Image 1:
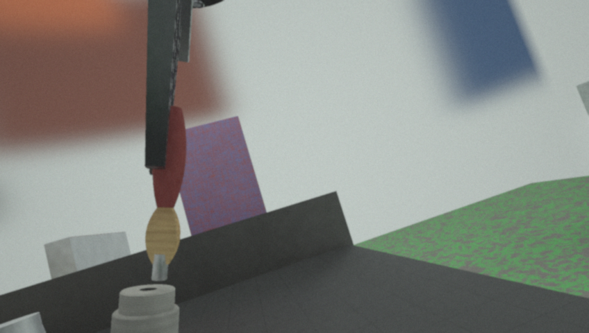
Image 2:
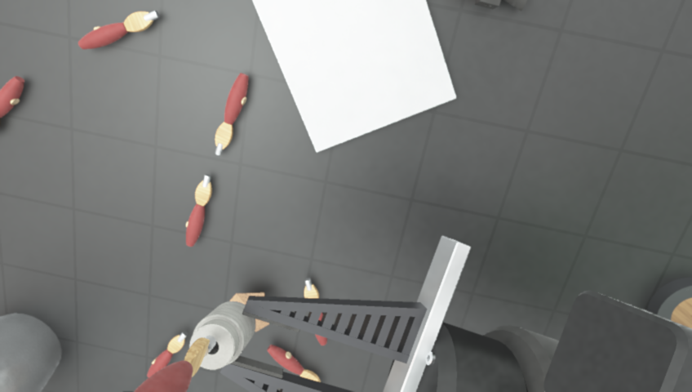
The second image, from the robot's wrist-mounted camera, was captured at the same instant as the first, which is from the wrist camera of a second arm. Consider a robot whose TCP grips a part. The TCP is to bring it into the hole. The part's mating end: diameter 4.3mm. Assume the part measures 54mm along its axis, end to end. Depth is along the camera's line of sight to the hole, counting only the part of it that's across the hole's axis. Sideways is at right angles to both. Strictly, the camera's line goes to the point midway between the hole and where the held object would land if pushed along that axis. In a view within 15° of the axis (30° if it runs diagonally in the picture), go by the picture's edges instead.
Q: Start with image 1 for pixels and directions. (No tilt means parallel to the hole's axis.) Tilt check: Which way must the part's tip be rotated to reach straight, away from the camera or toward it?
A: The tip must be rotated 2° toward the camera.

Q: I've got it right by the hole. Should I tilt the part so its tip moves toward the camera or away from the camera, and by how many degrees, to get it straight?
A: Tip toward the camera, 2°
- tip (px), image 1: [159, 279]
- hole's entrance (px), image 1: [148, 289]
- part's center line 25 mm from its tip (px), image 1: [166, 197]
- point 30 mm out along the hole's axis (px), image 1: [154, 190]
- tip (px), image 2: [209, 341]
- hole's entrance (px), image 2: [211, 347]
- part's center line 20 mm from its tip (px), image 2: [186, 367]
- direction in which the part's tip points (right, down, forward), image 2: [-0.02, 0.02, 1.00]
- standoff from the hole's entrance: 2.7 mm
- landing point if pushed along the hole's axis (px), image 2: [212, 338]
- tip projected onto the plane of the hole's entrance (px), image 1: [158, 288]

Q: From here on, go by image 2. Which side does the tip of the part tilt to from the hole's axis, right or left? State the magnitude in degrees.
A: 2° left

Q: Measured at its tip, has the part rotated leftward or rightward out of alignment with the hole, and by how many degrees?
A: Leftward, 2°

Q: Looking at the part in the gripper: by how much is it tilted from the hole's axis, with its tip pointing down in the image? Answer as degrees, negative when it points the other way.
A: 1

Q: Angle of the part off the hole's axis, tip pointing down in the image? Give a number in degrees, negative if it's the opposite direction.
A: 1
